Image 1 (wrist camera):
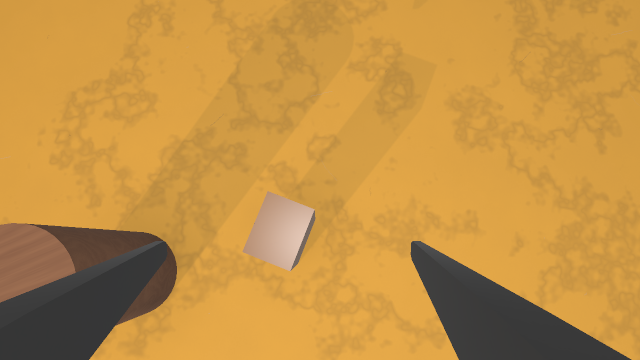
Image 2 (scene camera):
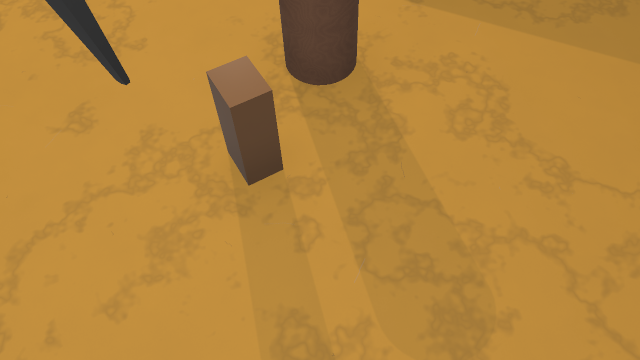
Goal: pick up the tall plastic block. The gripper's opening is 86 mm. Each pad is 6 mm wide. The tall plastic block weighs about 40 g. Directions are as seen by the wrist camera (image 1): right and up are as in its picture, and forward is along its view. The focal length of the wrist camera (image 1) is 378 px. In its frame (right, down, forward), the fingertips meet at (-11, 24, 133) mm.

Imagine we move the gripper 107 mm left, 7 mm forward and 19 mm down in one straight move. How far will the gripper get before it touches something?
About 33 mm
